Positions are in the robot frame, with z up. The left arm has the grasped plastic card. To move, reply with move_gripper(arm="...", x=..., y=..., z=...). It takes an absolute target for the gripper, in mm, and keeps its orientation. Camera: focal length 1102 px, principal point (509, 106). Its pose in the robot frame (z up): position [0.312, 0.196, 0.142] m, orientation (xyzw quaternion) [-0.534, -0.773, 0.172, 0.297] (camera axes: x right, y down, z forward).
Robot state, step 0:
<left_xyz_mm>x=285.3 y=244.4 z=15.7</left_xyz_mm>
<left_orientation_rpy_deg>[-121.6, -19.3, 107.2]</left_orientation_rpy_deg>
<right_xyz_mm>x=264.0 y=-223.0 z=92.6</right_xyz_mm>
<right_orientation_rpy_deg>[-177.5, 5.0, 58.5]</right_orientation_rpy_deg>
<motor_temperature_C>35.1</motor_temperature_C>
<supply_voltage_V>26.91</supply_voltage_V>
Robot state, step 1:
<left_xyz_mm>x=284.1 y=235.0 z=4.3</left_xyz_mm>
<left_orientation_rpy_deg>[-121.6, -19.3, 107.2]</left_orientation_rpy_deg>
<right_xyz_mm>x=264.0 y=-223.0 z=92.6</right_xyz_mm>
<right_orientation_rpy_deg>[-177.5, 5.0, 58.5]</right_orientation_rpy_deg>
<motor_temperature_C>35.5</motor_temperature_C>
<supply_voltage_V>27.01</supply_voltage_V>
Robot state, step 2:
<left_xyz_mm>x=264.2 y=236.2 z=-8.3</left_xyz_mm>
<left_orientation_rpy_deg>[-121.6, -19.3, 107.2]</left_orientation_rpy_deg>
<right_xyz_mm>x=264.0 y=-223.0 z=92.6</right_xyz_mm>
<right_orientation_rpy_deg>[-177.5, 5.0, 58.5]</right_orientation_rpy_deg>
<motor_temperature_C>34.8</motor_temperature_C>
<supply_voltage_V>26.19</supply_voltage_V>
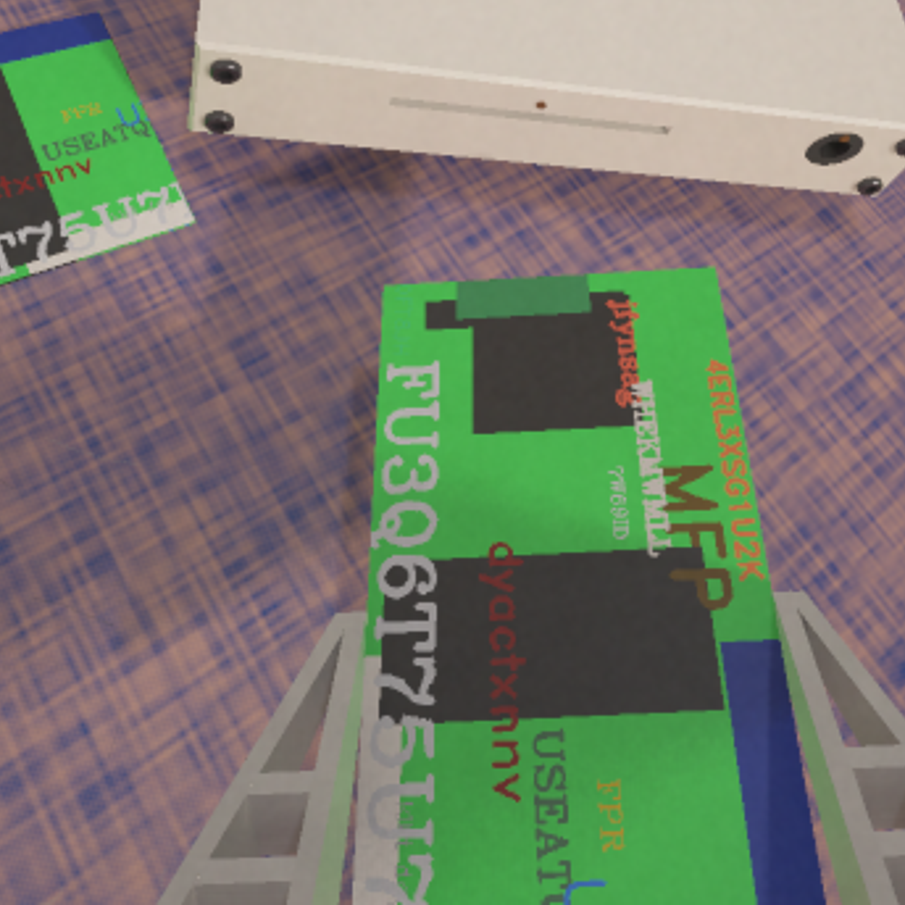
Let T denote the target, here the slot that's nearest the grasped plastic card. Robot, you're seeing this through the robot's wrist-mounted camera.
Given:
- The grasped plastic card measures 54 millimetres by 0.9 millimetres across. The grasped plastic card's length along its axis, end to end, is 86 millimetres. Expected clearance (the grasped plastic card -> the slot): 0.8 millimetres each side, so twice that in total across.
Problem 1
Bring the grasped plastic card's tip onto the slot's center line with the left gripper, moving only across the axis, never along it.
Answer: move_gripper(arm="left", x=263.0, y=239.5, z=-16.1)
